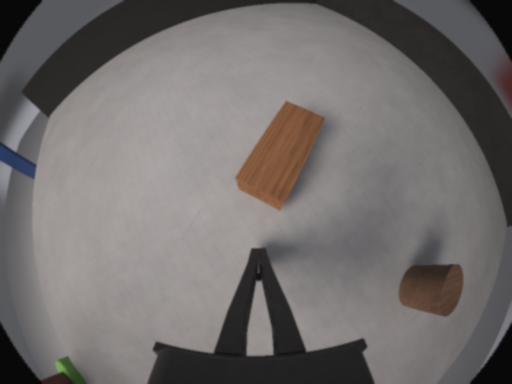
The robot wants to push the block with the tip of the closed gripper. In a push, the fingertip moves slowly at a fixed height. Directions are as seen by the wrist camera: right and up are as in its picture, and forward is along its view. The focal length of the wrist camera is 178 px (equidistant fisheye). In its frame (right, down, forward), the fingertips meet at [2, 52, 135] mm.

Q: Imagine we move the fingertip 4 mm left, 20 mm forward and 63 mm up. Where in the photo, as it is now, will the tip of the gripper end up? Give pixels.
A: [254, 179]

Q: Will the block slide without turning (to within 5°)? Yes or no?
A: No

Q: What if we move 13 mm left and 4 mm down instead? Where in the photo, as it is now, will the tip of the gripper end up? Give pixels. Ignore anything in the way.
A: [243, 261]
